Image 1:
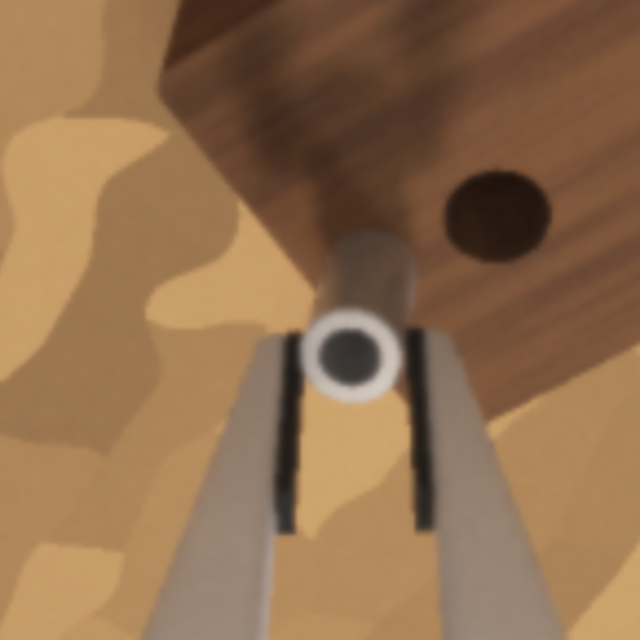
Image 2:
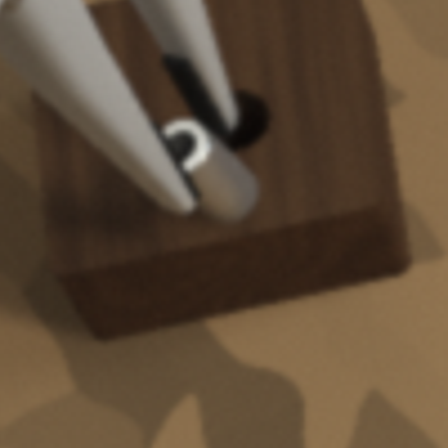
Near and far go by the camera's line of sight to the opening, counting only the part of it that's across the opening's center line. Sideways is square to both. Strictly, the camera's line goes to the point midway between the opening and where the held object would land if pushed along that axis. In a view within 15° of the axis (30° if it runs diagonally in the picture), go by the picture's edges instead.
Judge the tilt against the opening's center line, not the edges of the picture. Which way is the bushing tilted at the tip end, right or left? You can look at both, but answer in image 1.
Right

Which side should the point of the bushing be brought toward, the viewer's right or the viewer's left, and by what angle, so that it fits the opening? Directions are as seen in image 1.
The viewer's left, 5°

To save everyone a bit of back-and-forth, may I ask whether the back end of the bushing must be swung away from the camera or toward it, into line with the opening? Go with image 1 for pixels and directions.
Away

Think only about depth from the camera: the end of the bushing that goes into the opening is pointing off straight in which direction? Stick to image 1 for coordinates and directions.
Away from the camera

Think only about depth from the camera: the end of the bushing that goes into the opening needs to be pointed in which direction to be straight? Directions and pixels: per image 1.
Toward the camera

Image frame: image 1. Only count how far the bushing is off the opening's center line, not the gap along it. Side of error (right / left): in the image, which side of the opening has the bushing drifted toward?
Left

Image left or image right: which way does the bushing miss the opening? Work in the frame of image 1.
Image left

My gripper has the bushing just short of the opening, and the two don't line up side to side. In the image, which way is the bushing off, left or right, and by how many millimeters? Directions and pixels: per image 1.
Left, 14.7 mm

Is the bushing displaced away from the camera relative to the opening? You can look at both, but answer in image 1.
Yes

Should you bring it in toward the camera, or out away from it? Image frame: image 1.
In toward the camera

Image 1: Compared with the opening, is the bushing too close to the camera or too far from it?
Too far
